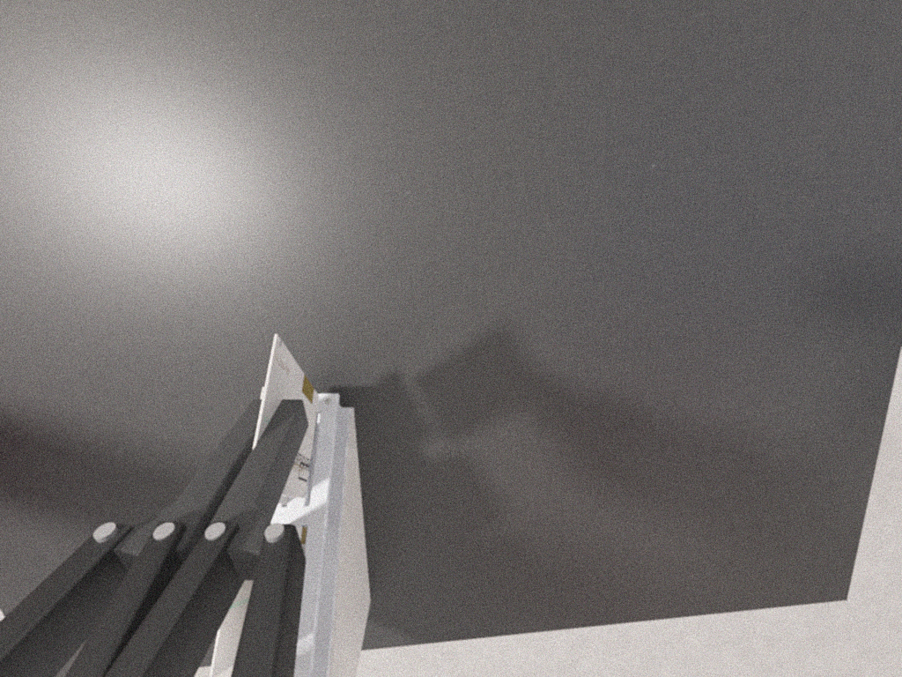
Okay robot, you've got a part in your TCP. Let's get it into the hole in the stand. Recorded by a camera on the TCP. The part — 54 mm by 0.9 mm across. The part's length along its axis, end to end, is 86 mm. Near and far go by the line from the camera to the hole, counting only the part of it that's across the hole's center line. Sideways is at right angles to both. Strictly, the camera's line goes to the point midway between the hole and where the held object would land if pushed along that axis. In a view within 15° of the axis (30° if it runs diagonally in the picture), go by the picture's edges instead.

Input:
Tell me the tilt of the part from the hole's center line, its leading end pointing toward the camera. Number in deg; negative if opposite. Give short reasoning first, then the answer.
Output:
If it were straight, the part would be seen about 21° from end-on
It's seen about 15° from end-on
Its rear end leans 21 - 15 = 6° toward the camera, so its leading end points away from the camera
Final answer: -6
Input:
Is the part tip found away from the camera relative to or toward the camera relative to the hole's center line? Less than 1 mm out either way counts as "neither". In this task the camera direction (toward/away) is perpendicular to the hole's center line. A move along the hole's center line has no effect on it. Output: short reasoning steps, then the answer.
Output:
Leading end at [311, 445], hole at [312, 456]
Gap along the axis ≈ 31.1 mm
Pushed straight in, it lands at [327, 454]
Its miss has a component of 11.3 px toward the camera
Scale that way ≈ 1.56 px/mm
Offset = 11.3 / 1.56 = 7.2 mm
Final answer: Toward
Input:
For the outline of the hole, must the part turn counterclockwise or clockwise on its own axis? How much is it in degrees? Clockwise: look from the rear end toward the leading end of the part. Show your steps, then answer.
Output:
Across its leading end, its midline runs from [304, 495] to [318, 398]
Matched to the hole, that would run from [305, 495] to [316, 398]
So it's rolled about 1° clockwise
Final answer: Counterclockwise, 1 degree
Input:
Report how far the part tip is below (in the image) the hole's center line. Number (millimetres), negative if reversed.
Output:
-4.8
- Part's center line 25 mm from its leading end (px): [301, 436]
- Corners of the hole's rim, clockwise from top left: [315, 411], [320, 411], [309, 505], [304, 506]
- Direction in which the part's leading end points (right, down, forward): [-0.12, 0.39, 0.91]
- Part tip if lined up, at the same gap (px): [295, 446]
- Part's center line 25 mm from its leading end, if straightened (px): [295, 434]
